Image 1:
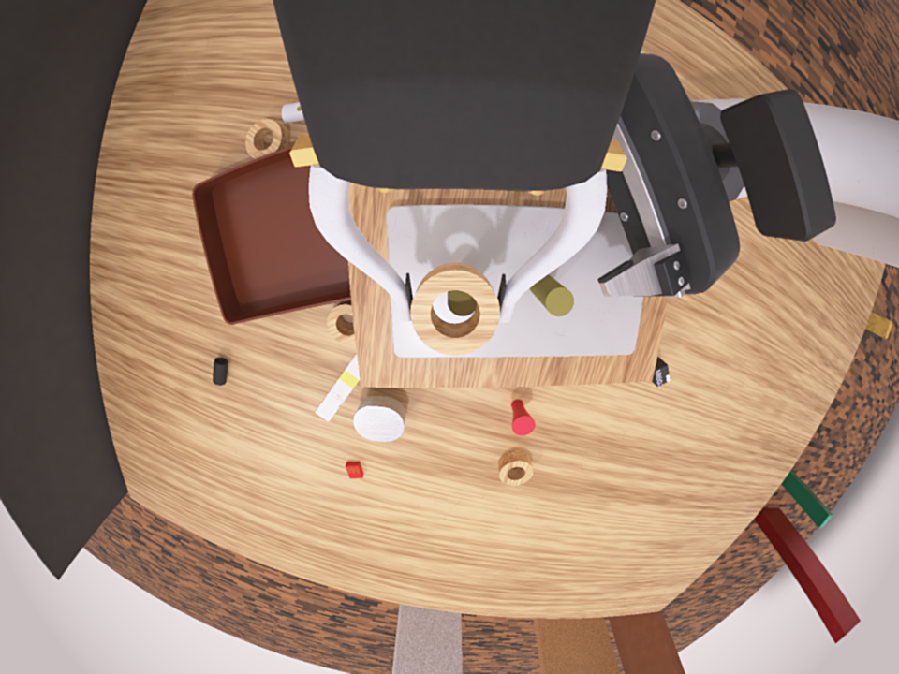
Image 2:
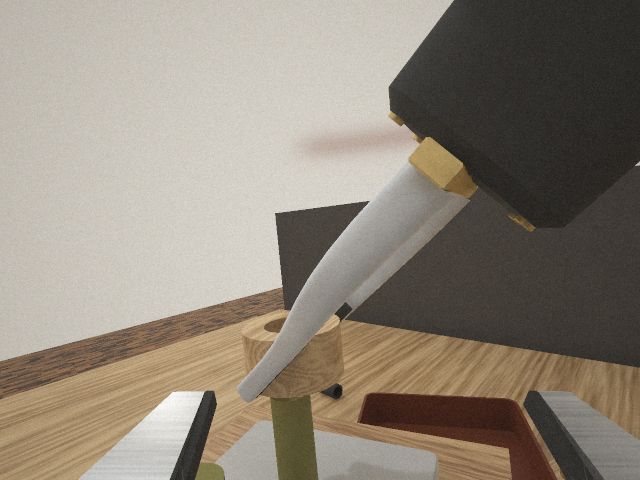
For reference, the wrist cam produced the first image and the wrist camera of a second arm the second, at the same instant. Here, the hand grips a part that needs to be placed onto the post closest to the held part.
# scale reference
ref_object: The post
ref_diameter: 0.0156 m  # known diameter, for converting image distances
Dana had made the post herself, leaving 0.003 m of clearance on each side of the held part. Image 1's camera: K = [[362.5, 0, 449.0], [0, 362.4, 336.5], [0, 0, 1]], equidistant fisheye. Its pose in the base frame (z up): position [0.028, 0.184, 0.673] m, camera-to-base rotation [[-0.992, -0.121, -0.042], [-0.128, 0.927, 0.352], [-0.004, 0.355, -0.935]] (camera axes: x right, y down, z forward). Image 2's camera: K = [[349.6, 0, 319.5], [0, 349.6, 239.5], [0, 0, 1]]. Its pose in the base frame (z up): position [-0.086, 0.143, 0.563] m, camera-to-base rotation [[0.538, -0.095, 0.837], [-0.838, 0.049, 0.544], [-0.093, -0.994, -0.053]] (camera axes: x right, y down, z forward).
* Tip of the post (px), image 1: (462, 301)
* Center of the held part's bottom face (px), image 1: (454, 302)
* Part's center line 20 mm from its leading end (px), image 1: (455, 314)
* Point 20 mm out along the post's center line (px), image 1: (463, 313)
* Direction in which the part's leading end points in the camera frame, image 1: [0.00, -0.35, 0.94]
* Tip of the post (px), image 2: (289, 391)
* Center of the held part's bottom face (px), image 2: (296, 373)
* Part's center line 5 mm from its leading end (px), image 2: (294, 361)
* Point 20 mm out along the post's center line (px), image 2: (284, 341)
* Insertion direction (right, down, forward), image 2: [0.09, 0.99, 0.05]
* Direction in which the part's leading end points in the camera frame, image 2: [0.09, 0.99, 0.05]
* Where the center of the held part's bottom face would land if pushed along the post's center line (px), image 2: (297, 386)
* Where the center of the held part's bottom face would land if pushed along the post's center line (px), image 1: (454, 299)
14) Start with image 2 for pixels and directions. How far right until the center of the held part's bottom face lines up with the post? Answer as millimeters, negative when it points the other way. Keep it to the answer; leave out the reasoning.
-3.2
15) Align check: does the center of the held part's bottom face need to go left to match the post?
Yes
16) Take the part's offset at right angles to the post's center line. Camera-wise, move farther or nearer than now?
Nearer
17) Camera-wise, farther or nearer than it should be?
Farther
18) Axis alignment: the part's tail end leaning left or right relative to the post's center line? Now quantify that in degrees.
0°
